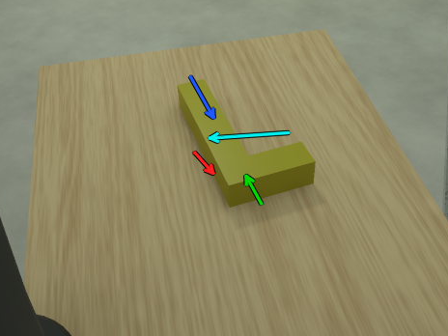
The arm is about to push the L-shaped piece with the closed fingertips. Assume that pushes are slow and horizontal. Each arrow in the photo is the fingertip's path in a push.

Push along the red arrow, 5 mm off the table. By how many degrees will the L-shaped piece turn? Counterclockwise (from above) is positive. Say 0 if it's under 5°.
0
